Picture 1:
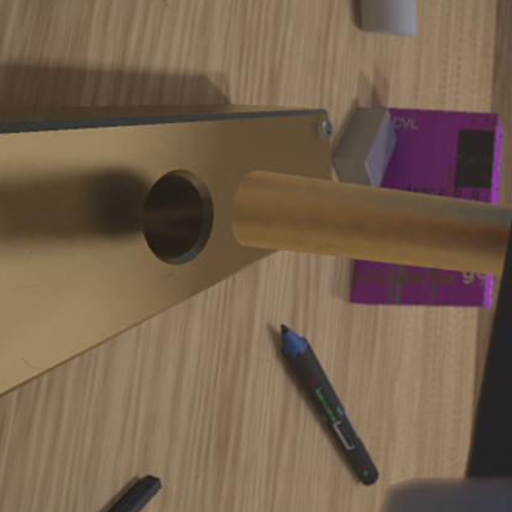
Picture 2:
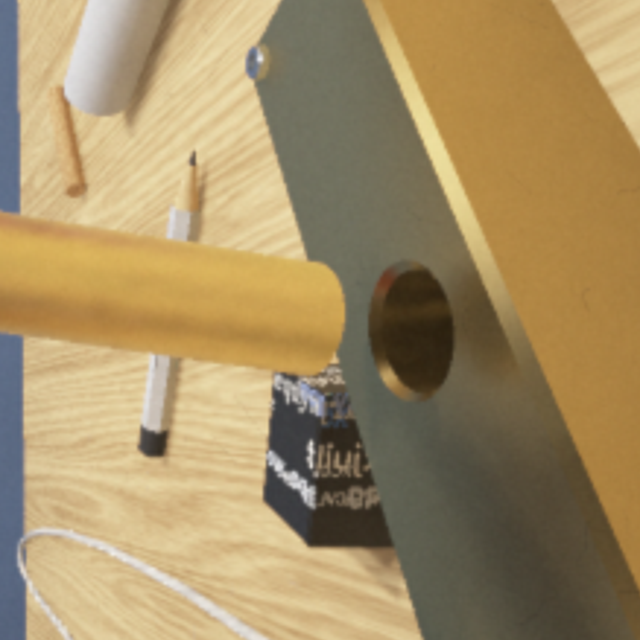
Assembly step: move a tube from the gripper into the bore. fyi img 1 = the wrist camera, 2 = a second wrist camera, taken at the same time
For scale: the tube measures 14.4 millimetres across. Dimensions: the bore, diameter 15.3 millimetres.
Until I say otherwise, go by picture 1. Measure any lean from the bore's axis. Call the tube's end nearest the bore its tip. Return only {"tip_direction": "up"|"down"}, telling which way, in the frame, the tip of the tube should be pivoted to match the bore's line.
{"tip_direction": "down"}
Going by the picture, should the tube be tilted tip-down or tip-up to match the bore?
tip-down
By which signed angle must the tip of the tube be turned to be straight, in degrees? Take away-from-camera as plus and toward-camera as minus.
+5°
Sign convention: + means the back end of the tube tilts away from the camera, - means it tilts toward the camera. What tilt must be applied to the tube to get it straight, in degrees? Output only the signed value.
-5
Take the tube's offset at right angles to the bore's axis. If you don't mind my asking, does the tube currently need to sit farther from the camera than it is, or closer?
closer
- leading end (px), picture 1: (252, 208)
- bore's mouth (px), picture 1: (181, 217)
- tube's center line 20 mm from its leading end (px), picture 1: (364, 222)
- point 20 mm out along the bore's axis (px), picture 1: (295, 221)
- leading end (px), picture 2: (309, 318)
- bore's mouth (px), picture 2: (408, 330)
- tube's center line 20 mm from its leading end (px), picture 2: (160, 296)
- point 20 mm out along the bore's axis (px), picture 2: (253, 326)
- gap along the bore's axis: 11.4 mm
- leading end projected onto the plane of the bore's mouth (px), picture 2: (395, 320)
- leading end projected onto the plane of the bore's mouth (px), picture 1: (188, 205)
